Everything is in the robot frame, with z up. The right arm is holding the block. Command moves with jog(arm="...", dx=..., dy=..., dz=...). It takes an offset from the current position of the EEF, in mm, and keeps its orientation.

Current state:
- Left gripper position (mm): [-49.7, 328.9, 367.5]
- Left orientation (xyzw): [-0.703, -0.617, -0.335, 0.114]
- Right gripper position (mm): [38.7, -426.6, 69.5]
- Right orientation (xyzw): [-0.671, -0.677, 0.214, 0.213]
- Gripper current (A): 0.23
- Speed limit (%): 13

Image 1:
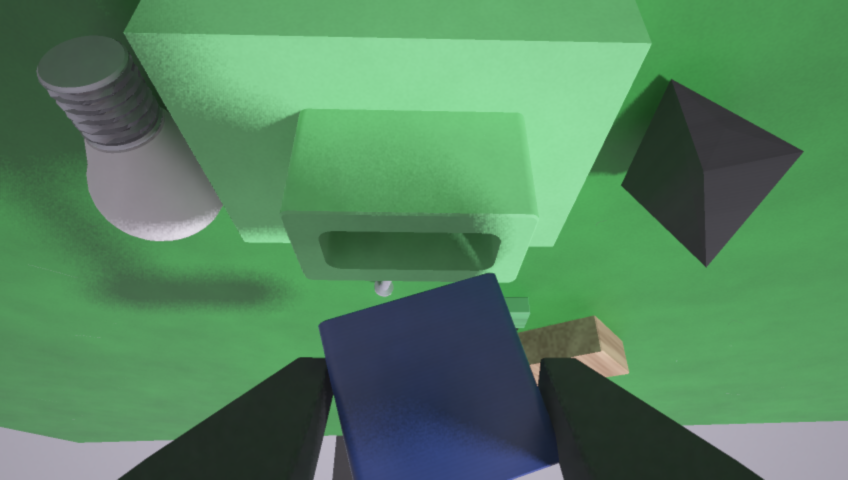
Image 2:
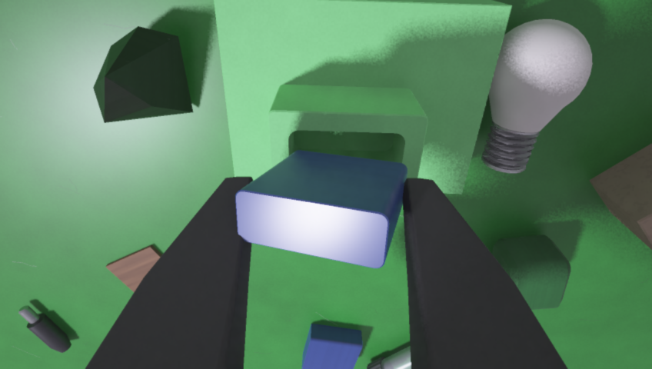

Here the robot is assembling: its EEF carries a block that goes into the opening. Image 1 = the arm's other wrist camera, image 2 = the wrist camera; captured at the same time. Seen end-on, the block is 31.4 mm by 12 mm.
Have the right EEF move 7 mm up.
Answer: jog(arm="right", dx=0.0, dy=0.0, dz=7.0)
